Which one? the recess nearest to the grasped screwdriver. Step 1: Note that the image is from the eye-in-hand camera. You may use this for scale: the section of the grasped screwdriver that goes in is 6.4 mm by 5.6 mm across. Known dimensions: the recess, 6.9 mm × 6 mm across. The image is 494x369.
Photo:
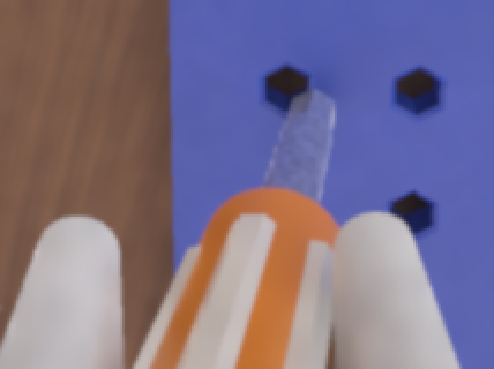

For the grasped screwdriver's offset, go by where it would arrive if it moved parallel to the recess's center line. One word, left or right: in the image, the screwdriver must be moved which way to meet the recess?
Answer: left
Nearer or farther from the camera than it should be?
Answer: farther
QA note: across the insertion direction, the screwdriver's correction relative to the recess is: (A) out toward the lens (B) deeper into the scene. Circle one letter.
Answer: A
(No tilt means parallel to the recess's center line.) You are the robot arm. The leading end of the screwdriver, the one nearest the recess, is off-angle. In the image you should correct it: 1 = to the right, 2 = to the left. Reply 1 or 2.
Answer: 2
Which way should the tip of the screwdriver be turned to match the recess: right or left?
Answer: Left
